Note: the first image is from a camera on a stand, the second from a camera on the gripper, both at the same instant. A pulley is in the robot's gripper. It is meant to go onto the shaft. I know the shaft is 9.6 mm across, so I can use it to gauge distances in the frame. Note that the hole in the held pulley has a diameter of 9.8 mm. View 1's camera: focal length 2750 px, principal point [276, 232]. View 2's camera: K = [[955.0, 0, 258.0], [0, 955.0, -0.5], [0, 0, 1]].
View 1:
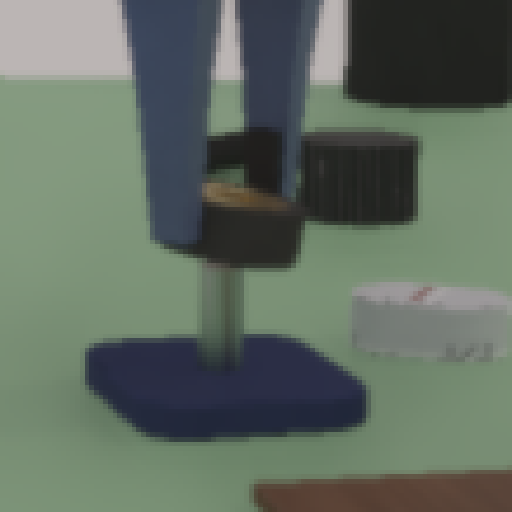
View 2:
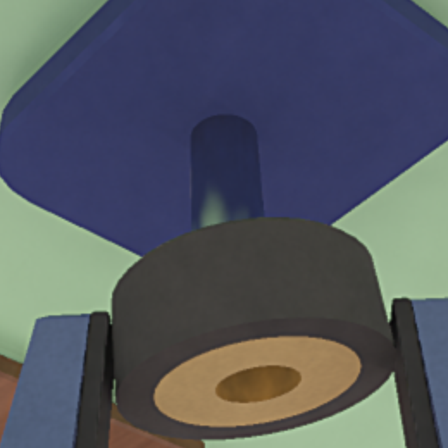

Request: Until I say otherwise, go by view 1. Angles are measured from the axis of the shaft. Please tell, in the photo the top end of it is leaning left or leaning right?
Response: right

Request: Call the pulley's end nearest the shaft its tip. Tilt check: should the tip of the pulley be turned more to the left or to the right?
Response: right

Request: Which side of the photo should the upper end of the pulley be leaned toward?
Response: The left.

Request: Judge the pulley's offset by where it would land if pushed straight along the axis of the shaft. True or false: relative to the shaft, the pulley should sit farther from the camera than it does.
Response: False

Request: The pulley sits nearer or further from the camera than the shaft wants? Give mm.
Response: Further, 1.6 mm.

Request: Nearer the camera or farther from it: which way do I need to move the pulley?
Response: Nearer the camera.
